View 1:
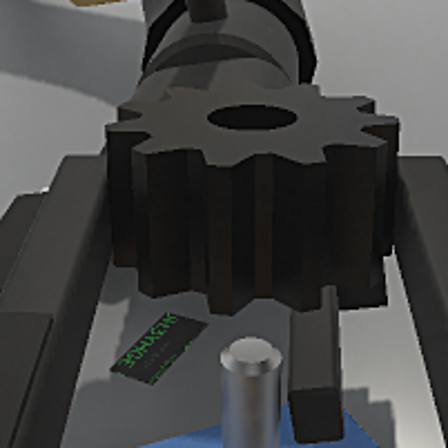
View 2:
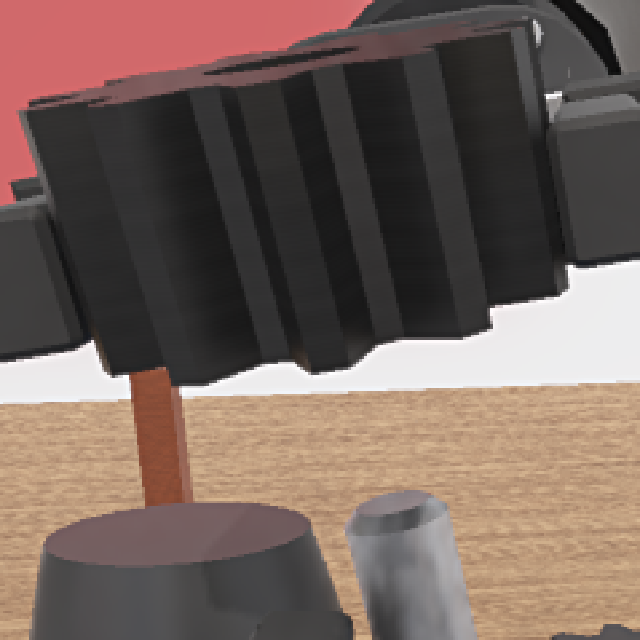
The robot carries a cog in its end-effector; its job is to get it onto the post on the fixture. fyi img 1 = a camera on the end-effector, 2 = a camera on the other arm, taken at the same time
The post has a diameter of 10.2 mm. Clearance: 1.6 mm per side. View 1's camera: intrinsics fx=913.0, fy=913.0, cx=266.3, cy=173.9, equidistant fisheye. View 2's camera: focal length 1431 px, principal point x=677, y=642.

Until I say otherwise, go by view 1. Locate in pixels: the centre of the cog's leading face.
x=252, y=248
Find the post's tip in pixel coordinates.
x=251, y=350
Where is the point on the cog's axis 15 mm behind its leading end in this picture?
x=252, y=157
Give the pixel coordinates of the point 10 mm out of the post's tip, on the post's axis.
x=251, y=298
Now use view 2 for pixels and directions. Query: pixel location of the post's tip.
x=392, y=502
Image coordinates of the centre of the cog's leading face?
x=343, y=309
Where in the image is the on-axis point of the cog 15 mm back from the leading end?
x=301, y=138
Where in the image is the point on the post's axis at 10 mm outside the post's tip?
x=368, y=402
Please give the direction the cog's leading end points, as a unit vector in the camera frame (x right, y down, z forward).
[0.14, 0.88, 0.46]
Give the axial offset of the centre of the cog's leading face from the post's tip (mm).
18.9 mm
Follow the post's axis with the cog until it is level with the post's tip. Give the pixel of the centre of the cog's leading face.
x=390, y=504
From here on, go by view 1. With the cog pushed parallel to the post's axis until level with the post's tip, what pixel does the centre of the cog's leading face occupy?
x=252, y=348
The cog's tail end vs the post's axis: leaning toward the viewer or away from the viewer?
away
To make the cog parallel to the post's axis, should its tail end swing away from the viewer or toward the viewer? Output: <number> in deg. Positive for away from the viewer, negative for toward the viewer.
-3.9
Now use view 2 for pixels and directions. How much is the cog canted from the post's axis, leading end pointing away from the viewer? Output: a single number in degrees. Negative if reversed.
3.8
